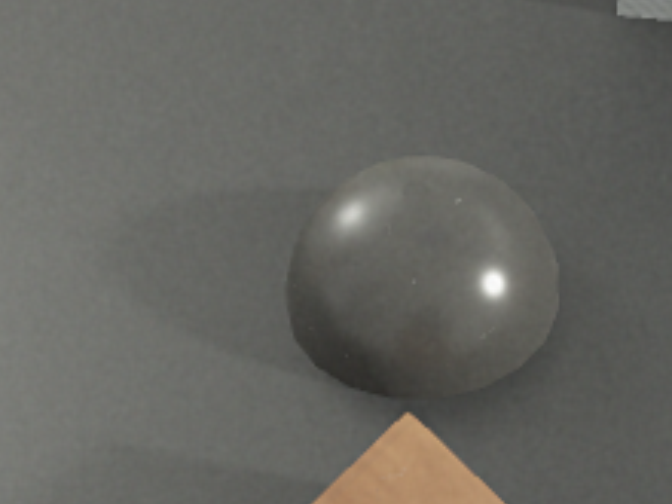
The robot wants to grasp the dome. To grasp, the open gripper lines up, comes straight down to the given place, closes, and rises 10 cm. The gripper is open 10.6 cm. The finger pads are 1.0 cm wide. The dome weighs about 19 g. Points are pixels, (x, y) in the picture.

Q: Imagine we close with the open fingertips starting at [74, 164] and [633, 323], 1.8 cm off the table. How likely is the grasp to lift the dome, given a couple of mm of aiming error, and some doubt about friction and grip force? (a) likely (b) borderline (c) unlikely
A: c
